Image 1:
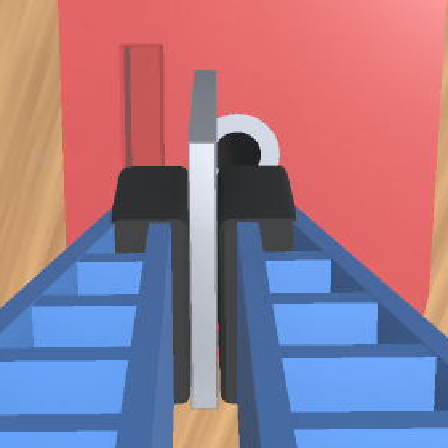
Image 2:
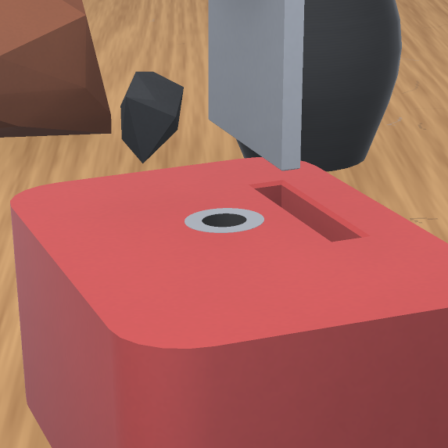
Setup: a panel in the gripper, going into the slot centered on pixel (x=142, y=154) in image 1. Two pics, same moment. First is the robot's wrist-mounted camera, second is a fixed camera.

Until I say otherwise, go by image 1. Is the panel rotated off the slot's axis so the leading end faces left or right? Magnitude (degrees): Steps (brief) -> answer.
Leading end at (206, 177)
30 mm back along its center line: (204, 254)
If it were straight, that would be at (207, 264)
The difference has a component of 4.4 px left
At about 9.41 px/mm, that's 4.4 / 9.41 = 0.5 mm
Its tail end leans asin(0.5 / 30) = 1° that way, so its leading end points right
So: Right, 1 degree

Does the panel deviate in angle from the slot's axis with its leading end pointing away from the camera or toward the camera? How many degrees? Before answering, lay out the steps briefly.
If it were straight, the panel would be seen about 18° from end-on
It's seen about 16° from end-on
Its tail end leans 18 - 16 = 2° toward the camera, so its leading end points away from the camera
So: Away, 2 degrees
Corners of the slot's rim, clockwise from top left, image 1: (123, 48), (159, 48), (161, 256), (127, 256)
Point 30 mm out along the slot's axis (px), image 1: (130, 230)
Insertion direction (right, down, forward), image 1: [0.00, -0.28, 0.96]
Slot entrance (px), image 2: (305, 208)
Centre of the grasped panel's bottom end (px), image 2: (251, 143)
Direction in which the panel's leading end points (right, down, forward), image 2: [0.03, 0.92, 0.39]
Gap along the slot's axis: 11.4 mm
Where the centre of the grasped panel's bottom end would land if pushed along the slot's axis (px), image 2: (252, 217)
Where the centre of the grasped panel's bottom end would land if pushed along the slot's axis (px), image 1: (205, 151)

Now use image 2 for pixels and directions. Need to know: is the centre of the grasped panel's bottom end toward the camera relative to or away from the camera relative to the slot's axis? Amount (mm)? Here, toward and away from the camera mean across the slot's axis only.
Toward, 3.8 mm
